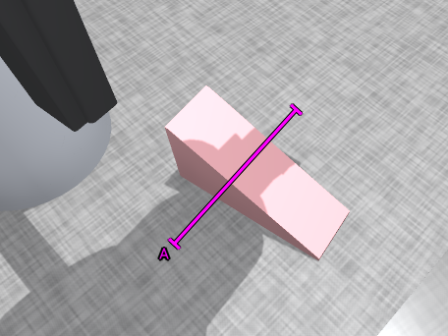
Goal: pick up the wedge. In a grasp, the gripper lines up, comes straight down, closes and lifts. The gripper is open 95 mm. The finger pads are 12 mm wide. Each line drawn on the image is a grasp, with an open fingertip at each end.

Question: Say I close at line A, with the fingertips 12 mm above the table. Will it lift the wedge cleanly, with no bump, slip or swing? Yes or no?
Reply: Yes
